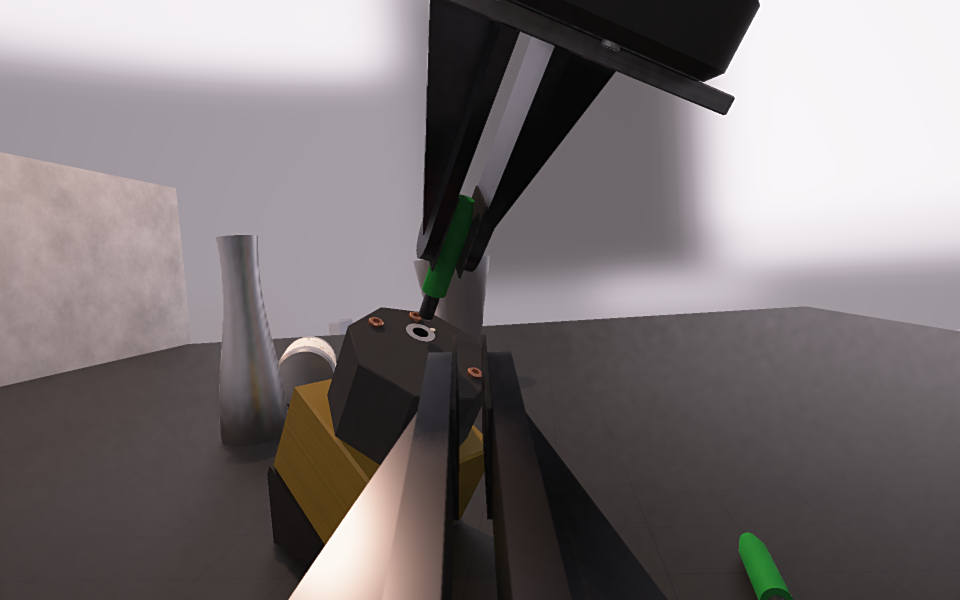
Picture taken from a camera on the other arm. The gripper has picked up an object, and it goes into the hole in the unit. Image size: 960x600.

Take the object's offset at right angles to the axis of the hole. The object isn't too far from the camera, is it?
Yes, it is.

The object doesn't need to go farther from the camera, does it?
No, it doesn't.

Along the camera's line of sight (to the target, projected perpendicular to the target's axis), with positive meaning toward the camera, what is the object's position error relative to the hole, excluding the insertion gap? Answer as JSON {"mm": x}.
{"mm": -1.4}
